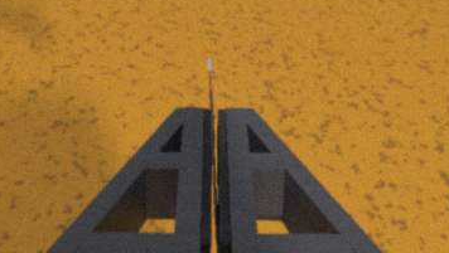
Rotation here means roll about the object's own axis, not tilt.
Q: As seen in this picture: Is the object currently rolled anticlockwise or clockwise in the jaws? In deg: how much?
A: 4.1° anticlockwise
